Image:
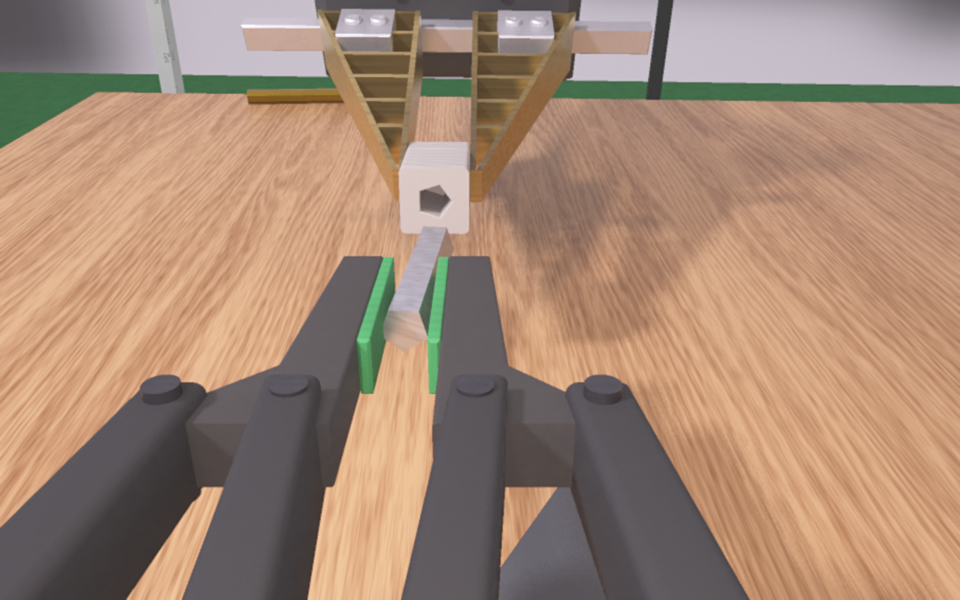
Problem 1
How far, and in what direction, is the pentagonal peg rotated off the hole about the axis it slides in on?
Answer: 19 degrees clockwise

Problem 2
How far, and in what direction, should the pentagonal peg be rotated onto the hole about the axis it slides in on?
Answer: 19 degrees counterclockwise

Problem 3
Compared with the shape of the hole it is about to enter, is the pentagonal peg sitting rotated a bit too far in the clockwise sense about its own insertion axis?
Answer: Yes

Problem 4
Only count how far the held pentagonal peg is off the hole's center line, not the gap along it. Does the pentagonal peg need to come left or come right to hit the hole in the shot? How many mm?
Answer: Left, 1.7 mm

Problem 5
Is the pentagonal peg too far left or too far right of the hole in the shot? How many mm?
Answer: Right, 1.7 mm

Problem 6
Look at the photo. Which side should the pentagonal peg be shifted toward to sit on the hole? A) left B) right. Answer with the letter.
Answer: A

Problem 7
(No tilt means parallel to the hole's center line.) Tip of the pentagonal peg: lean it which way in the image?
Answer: Left

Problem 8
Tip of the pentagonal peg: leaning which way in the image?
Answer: Right
